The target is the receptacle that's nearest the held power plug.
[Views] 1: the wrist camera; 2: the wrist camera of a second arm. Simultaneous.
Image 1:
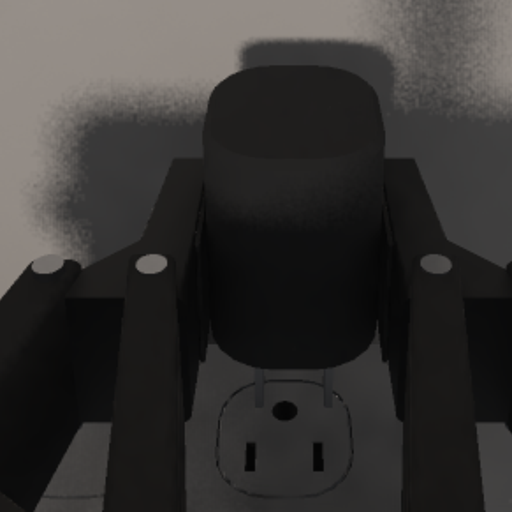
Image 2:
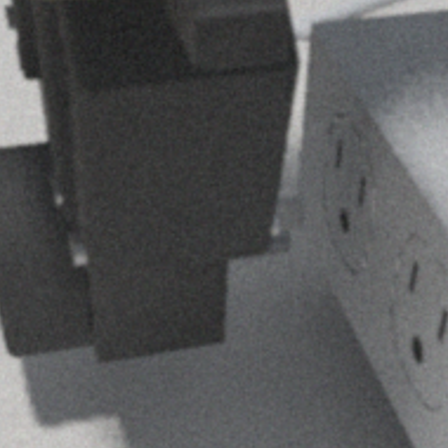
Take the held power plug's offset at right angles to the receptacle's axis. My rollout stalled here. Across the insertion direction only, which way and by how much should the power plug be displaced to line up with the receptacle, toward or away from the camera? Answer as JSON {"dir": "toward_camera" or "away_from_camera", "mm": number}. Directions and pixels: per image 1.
{"dir": "toward_camera", "mm": 3.9}
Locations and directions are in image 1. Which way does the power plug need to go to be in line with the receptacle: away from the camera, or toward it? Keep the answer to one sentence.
It needs to go toward the camera.
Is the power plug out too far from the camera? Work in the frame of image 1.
Yes
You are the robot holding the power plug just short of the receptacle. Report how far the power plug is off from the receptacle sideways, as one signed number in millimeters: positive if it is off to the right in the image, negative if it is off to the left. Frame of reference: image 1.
+1.8 mm
